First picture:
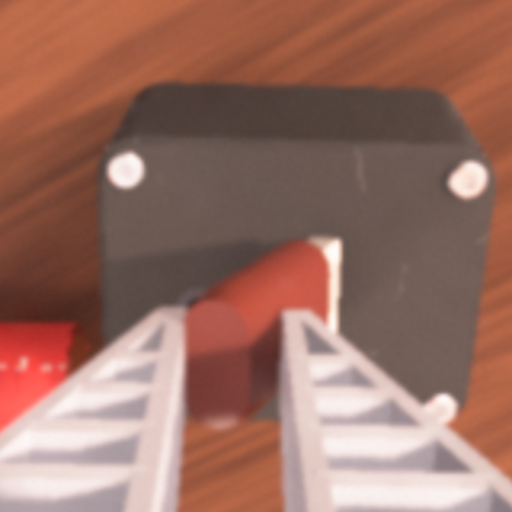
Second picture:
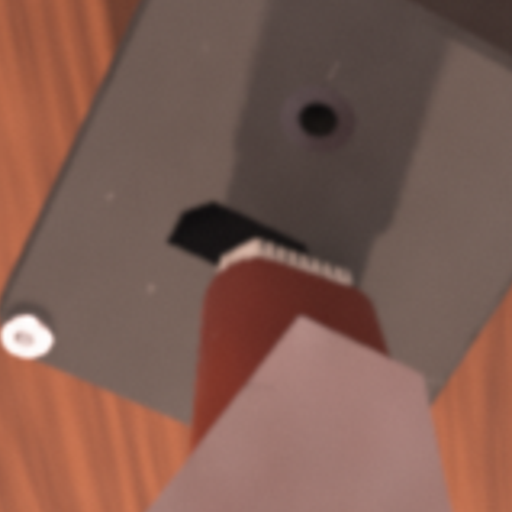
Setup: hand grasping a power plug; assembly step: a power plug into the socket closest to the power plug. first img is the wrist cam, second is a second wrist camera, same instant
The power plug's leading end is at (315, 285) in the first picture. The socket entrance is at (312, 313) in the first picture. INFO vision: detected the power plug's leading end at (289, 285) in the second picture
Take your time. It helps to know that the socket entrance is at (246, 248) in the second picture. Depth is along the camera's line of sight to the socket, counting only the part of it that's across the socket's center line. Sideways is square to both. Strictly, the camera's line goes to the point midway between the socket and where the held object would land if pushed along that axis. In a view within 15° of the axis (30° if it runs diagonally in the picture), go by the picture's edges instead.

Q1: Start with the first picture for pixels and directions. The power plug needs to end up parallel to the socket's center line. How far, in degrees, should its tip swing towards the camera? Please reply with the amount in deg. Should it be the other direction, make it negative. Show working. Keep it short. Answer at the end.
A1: Tip at (315, 285)
30 mm back along its center line: (259, 330)
If it were straight, that would be at (321, 365)
The difference has a component of 33.0 px closer to the camera
At about 5.87 px/mm, that's 33.0 / 5.87 = 5.6 mm
Its rear end leans asin(5.6 / 30) = 11° that way, so its tip points farther from the camera
Final answer: 11
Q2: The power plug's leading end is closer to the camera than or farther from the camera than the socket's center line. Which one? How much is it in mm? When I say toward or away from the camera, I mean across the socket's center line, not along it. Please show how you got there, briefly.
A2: The first picture: tip at (315, 285), socket at (312, 313)
The second picture: tip at (289, 285), socket at (246, 248)
Let g be the gap along the axis, d the offset away from the first picture's camera, and s the offset to the right in the first picture
s ≈ 0.9 mm
In the first picture it looks -4.9 mm out along the axis: 0.43 g + 0.9 d - 0.01 s = -4.9
In the second picture it looks 1.9 mm out along the axis: 0.59 g + 0.08 d + 0.81 s = 1.9
Solving: g = 2.9 mm, d = -6.8 mm
Final answer: 6.8 mm closer
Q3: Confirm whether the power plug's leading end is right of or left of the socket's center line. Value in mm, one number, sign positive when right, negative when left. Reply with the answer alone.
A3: 0.9
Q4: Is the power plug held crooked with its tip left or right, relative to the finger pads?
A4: right
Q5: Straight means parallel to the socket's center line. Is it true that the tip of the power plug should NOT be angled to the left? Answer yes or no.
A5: no
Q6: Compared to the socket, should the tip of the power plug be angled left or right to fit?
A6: Left.
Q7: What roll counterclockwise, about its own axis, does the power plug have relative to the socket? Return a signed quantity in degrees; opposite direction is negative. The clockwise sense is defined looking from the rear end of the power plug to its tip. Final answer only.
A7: 2
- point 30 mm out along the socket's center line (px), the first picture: (317, 394)
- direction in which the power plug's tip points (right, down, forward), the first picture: [0.37, -0.25, 0.89]
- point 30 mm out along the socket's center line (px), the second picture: (158, 414)
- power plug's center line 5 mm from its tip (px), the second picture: (291, 300)
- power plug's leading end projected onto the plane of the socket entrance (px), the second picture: (294, 272)
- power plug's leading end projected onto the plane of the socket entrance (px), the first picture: (314, 279)
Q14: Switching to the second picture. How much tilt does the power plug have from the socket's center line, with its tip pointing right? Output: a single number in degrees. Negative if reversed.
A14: -10
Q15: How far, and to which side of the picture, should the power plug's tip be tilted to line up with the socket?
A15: 10° to the right
